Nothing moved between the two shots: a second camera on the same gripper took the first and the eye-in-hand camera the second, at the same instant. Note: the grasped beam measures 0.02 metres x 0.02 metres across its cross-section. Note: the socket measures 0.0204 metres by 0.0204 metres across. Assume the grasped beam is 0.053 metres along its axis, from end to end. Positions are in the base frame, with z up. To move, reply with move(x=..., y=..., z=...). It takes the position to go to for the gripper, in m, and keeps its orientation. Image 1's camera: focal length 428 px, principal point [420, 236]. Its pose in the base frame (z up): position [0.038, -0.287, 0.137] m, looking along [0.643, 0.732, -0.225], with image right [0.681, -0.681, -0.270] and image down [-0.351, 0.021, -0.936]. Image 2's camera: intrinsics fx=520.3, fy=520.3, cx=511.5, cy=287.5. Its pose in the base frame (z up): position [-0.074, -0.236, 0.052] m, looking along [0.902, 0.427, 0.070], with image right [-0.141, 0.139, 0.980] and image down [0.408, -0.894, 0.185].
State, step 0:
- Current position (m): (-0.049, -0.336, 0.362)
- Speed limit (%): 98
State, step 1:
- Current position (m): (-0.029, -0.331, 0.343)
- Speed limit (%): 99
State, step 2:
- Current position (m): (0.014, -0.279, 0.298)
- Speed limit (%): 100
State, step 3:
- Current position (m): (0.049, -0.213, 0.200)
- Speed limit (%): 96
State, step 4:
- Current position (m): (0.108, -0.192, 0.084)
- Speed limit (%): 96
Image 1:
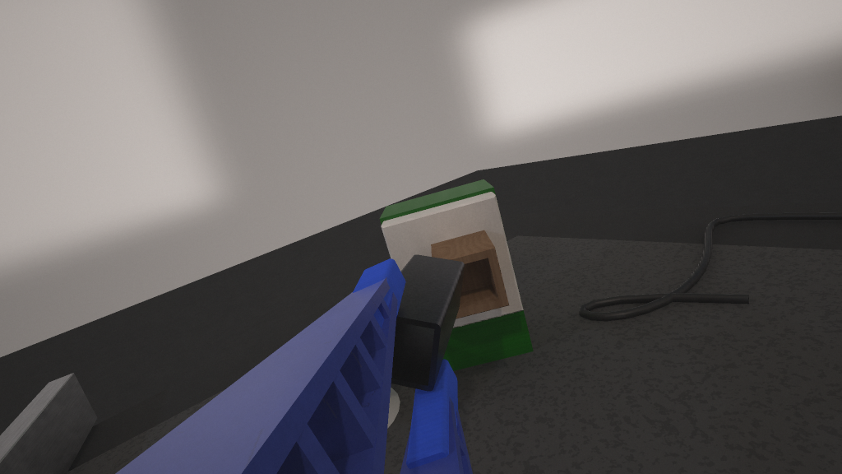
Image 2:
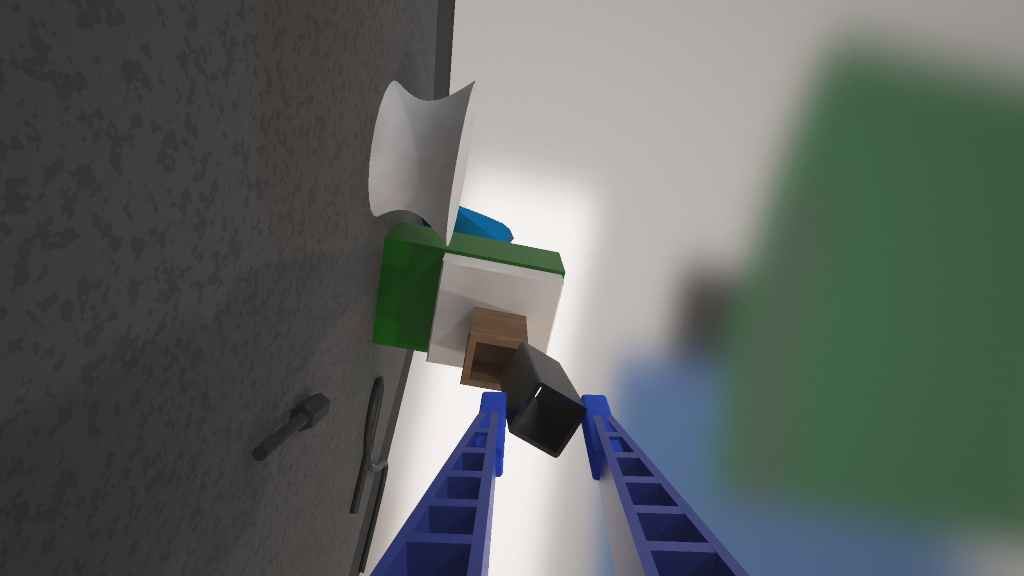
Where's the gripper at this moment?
(0.108, -0.192, 0.084)
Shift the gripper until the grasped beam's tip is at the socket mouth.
move(x=0.135, y=-0.184, z=0.070)
